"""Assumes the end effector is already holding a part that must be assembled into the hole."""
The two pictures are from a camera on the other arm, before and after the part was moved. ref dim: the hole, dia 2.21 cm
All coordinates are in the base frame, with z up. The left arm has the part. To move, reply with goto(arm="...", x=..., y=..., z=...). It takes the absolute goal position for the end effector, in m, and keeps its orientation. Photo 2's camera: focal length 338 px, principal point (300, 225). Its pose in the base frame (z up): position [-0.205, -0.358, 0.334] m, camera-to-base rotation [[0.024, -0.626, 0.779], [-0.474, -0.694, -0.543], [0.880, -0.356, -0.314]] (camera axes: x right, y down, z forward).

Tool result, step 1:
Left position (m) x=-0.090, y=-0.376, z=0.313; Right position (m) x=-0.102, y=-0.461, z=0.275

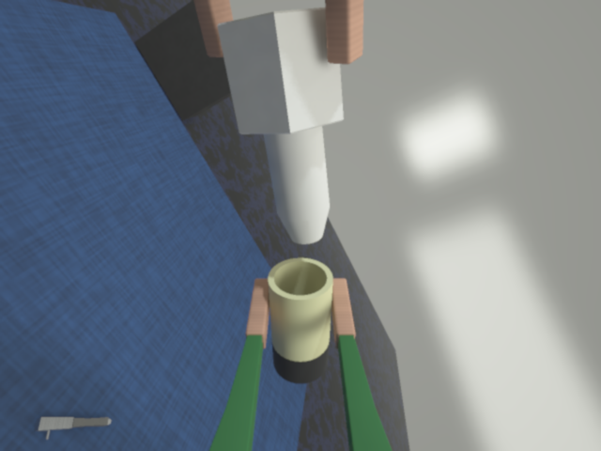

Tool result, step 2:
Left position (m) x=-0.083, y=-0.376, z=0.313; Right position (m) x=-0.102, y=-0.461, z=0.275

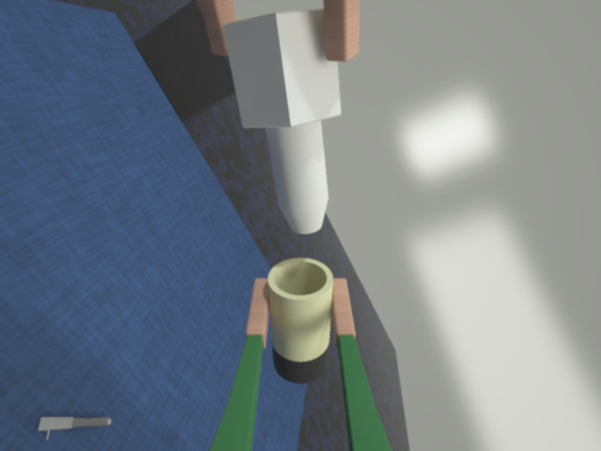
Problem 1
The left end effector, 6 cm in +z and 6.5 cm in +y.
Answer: goto(arm="left", x=-0.083, y=-0.311, z=0.373)
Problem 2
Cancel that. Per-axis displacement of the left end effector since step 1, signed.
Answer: x=0.007, y=0.000, z=0.000
